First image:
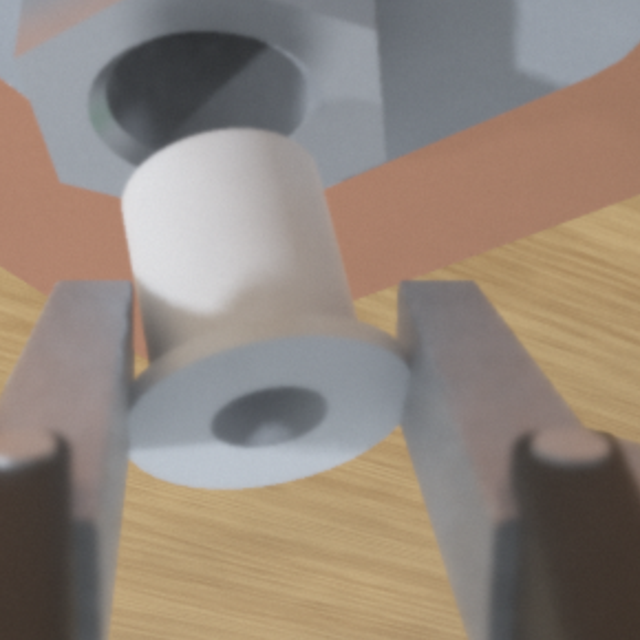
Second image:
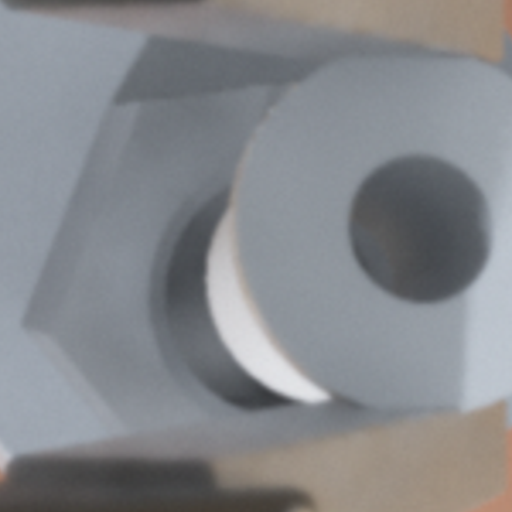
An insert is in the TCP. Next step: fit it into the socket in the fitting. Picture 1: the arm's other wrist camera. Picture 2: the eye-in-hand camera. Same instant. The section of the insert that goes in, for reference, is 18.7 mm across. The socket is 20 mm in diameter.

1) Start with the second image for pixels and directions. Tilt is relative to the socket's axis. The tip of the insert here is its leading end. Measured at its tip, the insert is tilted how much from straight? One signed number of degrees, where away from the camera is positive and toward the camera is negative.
+4°
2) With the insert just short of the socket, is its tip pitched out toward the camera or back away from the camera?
Back away from the camera
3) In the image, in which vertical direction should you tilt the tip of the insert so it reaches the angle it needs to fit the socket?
Up
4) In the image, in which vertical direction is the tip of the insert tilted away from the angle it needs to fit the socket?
Down
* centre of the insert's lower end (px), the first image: (220, 194)
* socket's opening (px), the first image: (206, 111)
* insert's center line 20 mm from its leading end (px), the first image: (260, 375)
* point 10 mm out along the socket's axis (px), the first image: (203, 194)
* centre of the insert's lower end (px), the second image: (328, 281)
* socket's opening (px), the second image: (293, 295)
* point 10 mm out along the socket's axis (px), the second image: (328, 302)
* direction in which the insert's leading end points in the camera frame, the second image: [-0.37, 0.15, 0.92]
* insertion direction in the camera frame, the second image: [-0.40, -0.05, 0.91]
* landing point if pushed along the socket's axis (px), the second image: (293, 275)
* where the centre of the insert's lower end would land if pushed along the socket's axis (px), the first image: (223, 112)
